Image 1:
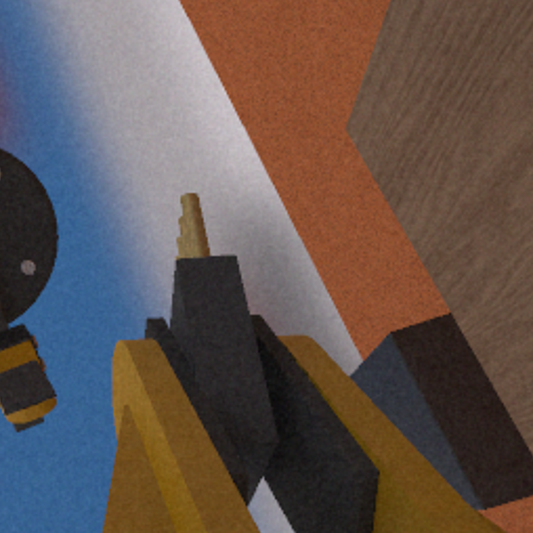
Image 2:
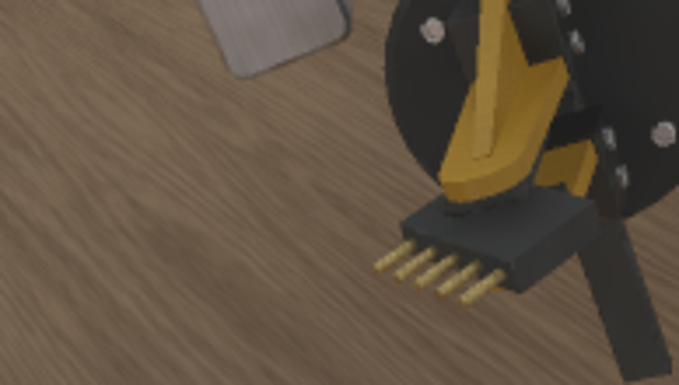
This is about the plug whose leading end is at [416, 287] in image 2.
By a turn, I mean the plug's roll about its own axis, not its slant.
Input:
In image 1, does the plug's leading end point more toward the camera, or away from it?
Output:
away
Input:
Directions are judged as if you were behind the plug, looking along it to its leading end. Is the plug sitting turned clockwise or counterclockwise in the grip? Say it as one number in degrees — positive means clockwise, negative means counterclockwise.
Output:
-9
